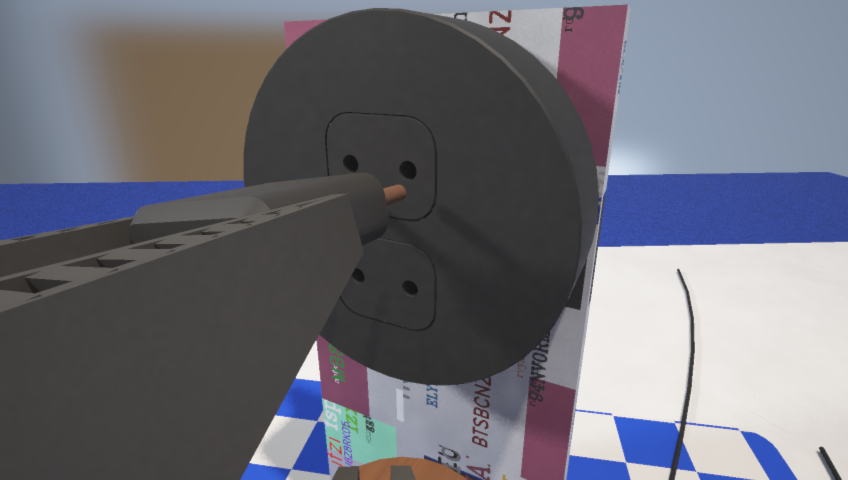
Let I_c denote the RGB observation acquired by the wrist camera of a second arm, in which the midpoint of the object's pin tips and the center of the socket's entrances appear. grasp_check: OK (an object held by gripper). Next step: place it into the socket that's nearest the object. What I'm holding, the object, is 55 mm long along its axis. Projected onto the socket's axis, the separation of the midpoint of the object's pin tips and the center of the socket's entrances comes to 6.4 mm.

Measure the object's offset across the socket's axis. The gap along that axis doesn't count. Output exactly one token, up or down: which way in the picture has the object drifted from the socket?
down
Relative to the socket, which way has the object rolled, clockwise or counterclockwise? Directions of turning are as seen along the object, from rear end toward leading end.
counterclockwise
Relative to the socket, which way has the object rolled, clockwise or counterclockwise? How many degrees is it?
11 degrees counterclockwise
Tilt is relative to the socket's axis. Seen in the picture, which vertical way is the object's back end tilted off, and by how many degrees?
Up, 5°
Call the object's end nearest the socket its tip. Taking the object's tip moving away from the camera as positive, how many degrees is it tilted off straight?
2°
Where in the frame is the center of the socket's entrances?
[378, 167]
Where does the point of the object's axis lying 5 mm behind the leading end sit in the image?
[359, 198]
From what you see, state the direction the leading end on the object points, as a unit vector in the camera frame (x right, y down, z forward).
[0.46, -0.23, 0.86]
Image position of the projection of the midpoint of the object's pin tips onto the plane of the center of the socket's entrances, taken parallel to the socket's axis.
[382, 189]
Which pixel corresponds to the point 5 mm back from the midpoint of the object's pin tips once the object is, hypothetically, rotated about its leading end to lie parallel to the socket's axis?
[359, 199]
